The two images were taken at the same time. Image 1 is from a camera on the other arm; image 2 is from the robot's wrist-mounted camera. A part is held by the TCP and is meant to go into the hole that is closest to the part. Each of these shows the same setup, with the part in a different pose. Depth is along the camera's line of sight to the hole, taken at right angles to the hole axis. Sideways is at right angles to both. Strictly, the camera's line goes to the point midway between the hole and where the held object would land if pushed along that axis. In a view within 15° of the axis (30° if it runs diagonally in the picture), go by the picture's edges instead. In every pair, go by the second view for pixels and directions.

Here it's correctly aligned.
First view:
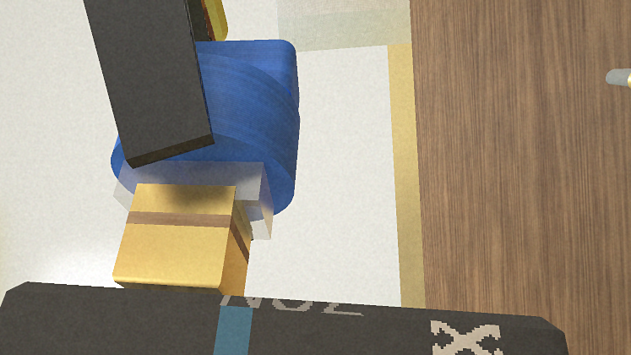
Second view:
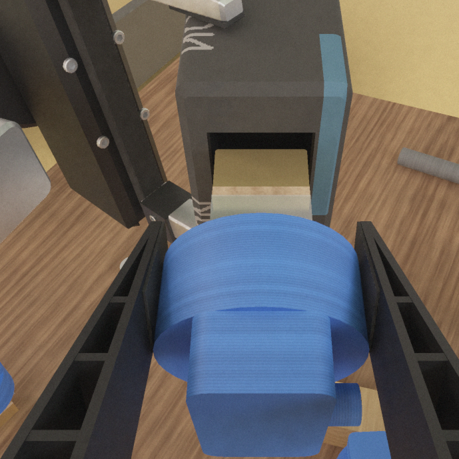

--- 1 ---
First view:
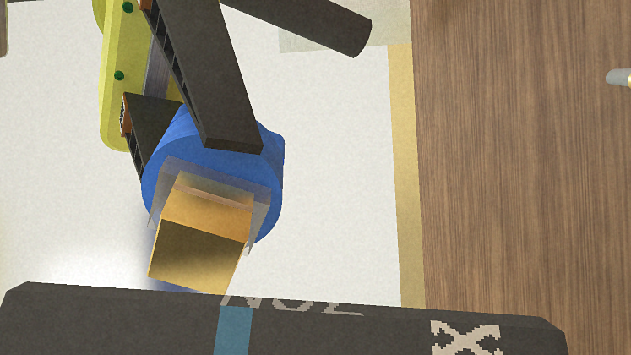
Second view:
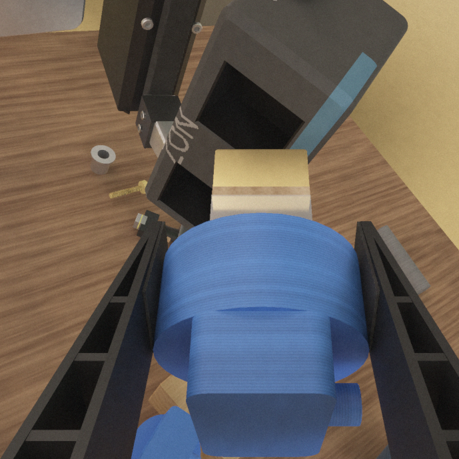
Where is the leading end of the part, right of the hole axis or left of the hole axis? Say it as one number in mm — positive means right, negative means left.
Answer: 12.4

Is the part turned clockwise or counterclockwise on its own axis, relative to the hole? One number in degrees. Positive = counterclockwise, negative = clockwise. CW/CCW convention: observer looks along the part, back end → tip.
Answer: 24.4

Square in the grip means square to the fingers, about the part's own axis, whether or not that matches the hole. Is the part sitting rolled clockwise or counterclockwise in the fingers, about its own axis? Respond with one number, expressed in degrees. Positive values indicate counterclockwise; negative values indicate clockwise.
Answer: 0.0

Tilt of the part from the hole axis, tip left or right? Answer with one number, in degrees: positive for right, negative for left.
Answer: -26.8

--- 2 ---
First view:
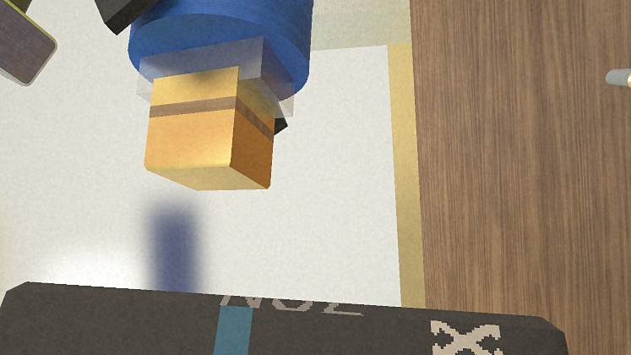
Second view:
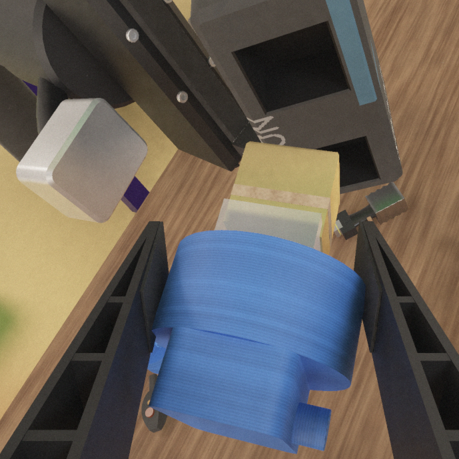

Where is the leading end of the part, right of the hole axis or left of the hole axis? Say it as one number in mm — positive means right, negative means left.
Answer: -1.5

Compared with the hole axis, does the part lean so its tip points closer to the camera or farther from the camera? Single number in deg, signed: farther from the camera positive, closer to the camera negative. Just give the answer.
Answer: -4.6

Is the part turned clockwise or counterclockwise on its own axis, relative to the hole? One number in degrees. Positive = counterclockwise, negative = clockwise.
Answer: -13.5

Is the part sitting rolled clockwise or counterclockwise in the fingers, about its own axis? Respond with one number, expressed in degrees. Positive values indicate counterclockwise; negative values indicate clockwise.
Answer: 8.0

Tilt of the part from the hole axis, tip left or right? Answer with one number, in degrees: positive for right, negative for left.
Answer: 16.2

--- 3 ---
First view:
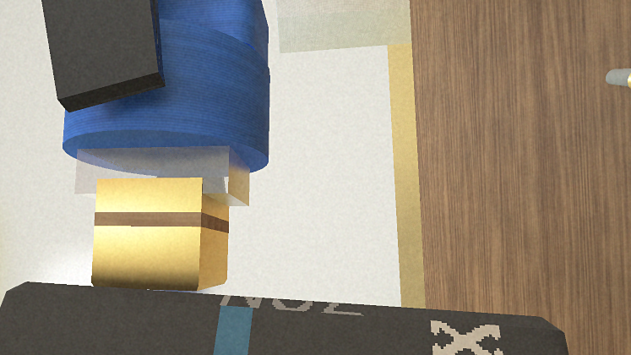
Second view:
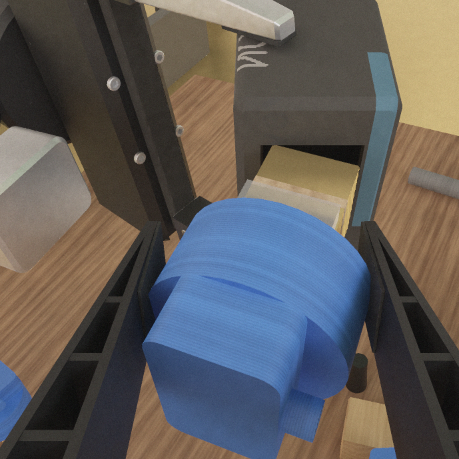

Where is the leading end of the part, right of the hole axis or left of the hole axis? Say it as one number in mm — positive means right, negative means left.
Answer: 0.9

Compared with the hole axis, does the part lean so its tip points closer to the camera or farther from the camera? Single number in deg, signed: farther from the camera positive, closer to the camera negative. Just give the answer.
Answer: 4.7

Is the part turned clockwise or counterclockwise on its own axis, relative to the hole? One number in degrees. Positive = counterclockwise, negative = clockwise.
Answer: 0.0

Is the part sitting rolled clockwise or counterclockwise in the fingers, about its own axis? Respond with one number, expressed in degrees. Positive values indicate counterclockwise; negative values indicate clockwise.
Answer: -0.4

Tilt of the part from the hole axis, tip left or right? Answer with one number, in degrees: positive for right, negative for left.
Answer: 20.0

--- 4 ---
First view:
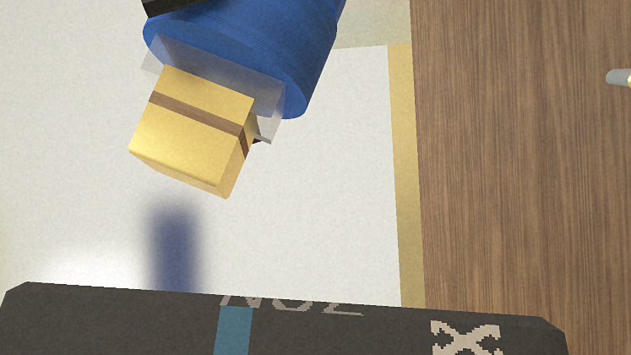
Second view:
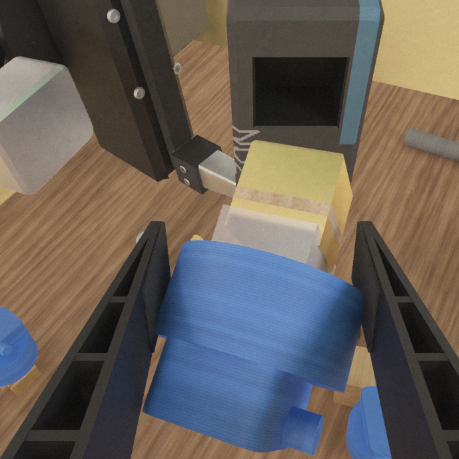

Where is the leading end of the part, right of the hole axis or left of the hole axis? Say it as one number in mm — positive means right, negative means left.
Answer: 0.8

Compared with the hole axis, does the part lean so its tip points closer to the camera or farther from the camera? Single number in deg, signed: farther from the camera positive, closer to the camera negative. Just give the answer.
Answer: -18.1

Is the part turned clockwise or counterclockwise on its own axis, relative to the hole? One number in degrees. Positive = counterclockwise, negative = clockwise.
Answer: 11.6

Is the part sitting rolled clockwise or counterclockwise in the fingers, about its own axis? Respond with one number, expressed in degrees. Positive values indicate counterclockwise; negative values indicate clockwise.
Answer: 14.5

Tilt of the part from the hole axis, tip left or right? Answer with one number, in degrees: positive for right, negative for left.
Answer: 18.6
